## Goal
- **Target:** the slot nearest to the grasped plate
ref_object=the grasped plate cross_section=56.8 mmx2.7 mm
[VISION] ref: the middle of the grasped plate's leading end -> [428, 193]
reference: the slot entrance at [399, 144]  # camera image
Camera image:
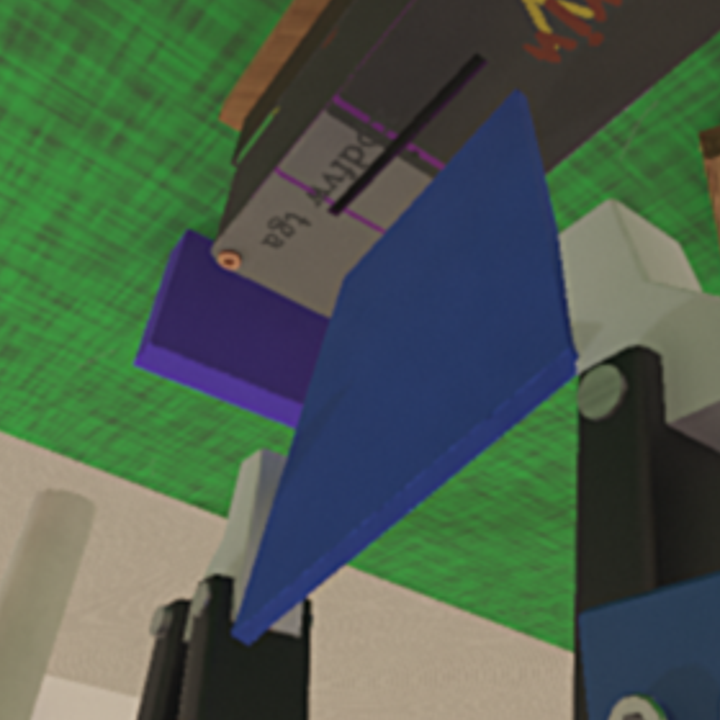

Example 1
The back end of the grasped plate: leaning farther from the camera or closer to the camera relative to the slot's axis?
Closer
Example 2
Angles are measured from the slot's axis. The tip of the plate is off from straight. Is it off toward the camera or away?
away
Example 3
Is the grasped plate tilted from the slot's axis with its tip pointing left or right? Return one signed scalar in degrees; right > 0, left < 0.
2
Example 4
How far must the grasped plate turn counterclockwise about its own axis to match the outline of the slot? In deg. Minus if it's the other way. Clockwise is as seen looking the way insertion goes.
1
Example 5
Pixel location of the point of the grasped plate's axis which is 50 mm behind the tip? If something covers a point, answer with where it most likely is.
[412, 309]
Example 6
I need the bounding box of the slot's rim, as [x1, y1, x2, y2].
[326, 52, 488, 217]
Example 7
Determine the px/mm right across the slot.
4.3
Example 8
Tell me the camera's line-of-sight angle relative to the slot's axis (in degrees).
38°
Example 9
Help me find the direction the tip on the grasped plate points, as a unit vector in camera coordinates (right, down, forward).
[0.11, -0.49, 0.87]
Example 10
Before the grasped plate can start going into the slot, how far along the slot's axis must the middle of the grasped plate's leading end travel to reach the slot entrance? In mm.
18 mm
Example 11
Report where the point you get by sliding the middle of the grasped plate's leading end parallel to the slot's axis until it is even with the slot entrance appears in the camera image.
[430, 141]
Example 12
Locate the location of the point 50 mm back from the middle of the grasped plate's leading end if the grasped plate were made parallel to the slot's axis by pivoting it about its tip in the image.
[418, 388]
